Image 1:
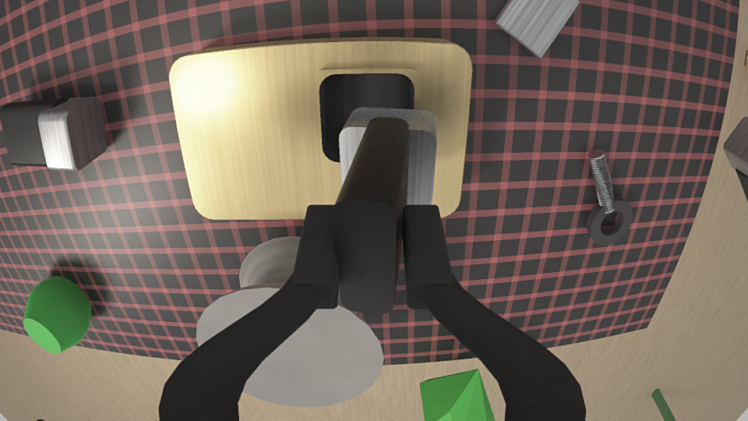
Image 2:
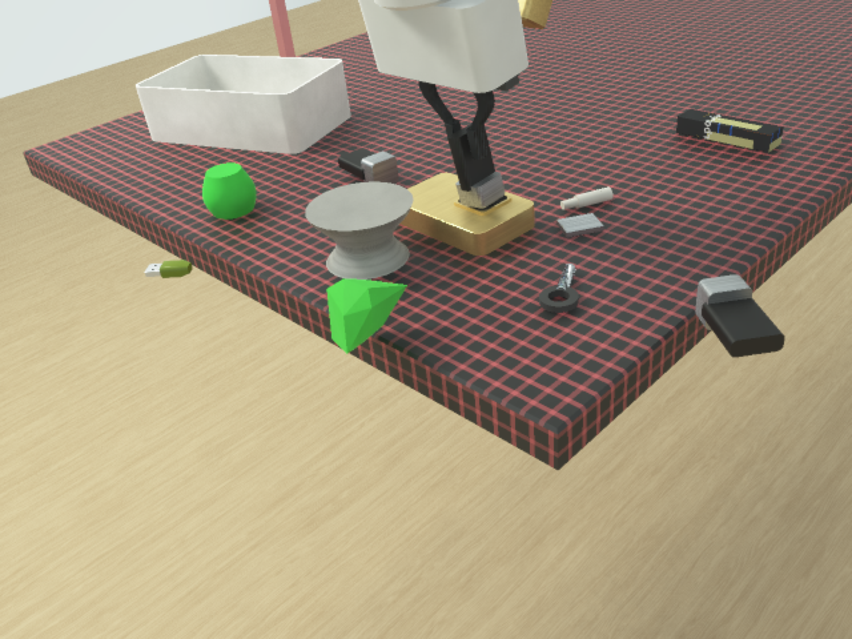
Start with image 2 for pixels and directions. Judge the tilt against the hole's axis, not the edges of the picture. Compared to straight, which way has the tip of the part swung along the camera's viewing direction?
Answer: Toward the camera

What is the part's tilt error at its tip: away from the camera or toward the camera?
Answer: The tip is off by 3.0° toward the camera.

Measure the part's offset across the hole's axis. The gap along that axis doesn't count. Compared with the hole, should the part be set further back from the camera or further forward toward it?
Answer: Further back

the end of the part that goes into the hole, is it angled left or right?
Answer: right
